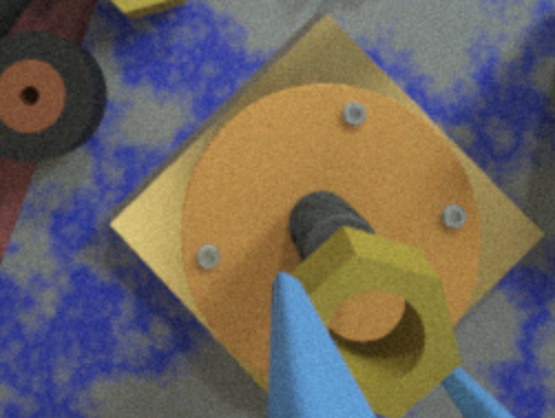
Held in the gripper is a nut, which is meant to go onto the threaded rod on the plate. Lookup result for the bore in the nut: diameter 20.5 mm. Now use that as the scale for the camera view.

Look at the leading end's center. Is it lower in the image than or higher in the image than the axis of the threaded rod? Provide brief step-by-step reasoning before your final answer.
Leading end at (361, 299), threaded rod at (343, 255)
Gap along the axis ≈ 2.8 mm
Pushed straight on, it lands at (358, 295)
Its miss has a component of 39.8 px down in the image
Scale that way ≈ 4.2 px/mm
Offset = 39.8 / 4.2 = 9.5 mm
So: Lower

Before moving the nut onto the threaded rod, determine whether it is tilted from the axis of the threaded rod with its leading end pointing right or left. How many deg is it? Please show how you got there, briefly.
Leading end at (361, 299)
10 mm back along its center line: (369, 320)
If it were straight, that would be at (372, 315)
The difference has a component of 2.3 px left
At about 4.48 px/mm, that's 2.3 / 4.48 = 0.5 mm
Its back end leans asin(0.5 / 10) = 3° that way, so its leading end points right
So: Right, 3°

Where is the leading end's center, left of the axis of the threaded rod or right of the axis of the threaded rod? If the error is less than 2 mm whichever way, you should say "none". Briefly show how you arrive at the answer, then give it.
Leading end at (361, 299), threaded rod at (343, 255)
Gap along the axis ≈ 2.8 mm
Pushed straight on, it lands at (358, 295)
Its miss has a component of 14.5 px right
Scale that way ≈ 4.11 px/mm
Offset = 14.5 / 4.11 = 3.5 mm
So: Right
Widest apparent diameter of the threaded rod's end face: 76 px
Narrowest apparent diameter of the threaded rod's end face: 73 px
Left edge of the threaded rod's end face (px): (306, 255)
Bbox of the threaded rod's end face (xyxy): [306, 217, 380, 293]
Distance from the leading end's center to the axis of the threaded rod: 10.1 mm
